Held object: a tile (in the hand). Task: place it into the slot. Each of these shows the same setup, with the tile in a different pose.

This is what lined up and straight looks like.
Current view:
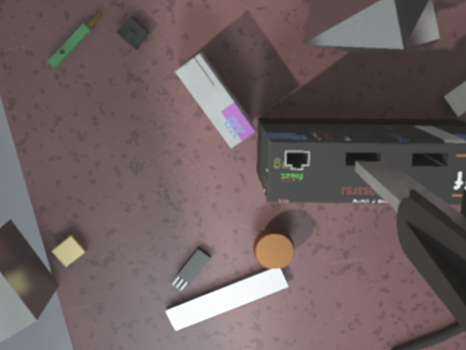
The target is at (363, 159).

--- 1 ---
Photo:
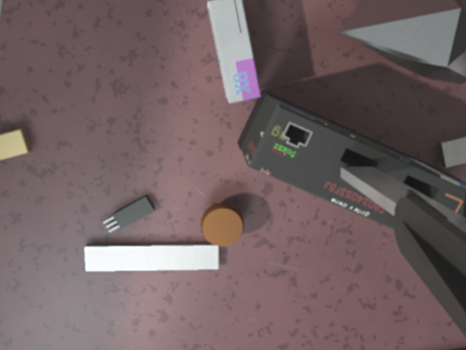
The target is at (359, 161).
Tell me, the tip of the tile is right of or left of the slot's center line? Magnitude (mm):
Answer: left, 2.0 mm
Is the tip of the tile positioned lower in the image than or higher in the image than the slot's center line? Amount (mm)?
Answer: lower, 4.8 mm
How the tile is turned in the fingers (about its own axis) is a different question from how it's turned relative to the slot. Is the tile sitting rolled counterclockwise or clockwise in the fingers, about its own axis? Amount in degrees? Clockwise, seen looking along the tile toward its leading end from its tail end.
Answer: 0°
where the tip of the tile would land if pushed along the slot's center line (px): (355, 170)
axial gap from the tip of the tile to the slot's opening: 2.2 mm

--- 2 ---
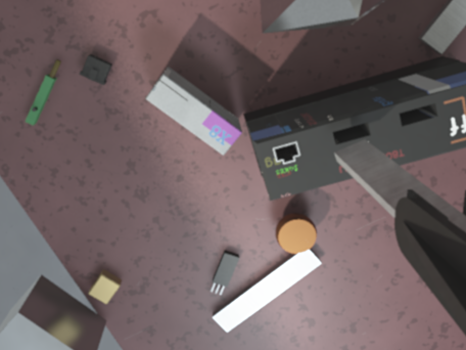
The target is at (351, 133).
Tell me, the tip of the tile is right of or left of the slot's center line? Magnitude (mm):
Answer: left, 4.0 mm
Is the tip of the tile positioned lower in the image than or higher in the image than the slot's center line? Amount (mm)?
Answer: lower, 5.1 mm
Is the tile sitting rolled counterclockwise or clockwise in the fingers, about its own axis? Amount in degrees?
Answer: counterclockwise, 22°
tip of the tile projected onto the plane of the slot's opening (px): (343, 142)
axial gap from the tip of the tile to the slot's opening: 11.9 mm

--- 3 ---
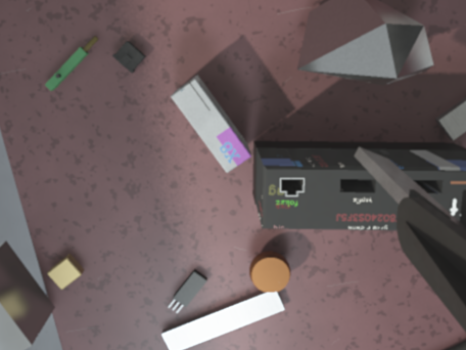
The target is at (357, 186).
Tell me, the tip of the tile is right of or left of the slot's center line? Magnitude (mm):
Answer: right, 2.0 mm
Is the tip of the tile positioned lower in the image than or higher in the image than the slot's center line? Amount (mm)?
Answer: higher, 19.2 mm
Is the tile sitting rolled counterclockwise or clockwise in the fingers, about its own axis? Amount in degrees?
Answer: clockwise, 22°
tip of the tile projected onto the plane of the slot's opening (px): (363, 151)
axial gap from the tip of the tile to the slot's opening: 11.7 mm

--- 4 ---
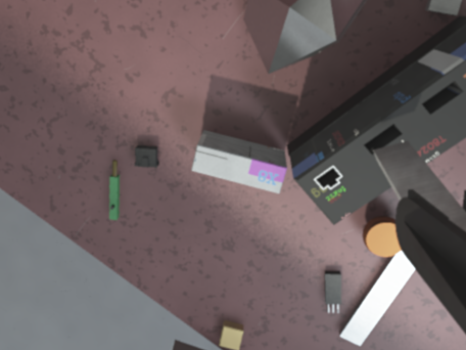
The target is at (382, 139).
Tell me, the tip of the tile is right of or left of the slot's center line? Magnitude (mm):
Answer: right, 1.2 mm
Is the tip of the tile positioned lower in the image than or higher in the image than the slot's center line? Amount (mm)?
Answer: lower, 1.4 mm
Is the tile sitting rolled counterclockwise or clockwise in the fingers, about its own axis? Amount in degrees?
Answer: counterclockwise, 21°
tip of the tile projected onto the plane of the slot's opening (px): (385, 142)
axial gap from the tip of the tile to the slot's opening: 12.3 mm

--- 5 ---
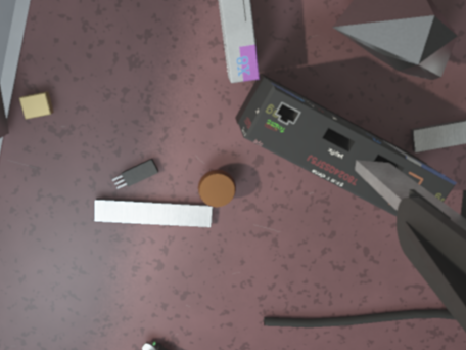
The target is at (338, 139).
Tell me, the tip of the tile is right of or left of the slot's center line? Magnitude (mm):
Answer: right, 4.0 mm
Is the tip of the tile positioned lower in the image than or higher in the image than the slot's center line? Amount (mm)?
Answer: lower, 2.4 mm
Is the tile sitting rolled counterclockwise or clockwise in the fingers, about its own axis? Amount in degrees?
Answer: clockwise, 5°
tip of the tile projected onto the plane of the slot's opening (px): (344, 143)
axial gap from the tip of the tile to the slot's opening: 41.9 mm

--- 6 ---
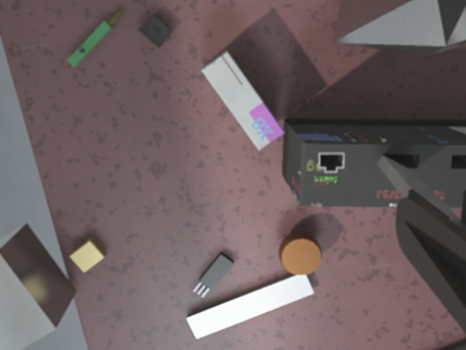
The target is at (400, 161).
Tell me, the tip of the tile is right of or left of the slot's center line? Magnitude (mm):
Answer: left, 4.8 mm
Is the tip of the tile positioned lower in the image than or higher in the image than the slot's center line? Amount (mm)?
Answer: lower, 1.7 mm
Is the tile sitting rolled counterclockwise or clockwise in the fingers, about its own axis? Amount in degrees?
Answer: clockwise, 27°
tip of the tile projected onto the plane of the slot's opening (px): (390, 164)
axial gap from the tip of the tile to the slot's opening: 5.2 mm

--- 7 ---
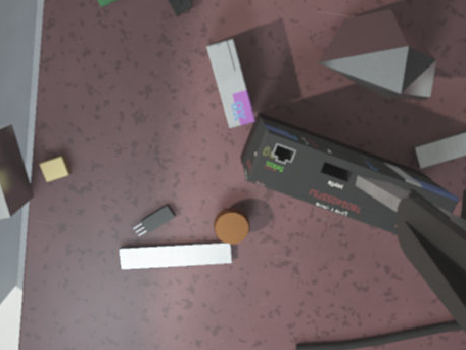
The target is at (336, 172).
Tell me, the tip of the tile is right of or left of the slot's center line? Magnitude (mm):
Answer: right, 4.1 mm
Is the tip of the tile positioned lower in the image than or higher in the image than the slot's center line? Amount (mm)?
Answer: higher, 10.1 mm
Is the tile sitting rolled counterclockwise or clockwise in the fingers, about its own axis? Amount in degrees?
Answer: clockwise, 12°
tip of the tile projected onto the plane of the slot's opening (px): (343, 156)
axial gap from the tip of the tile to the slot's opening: 50.8 mm
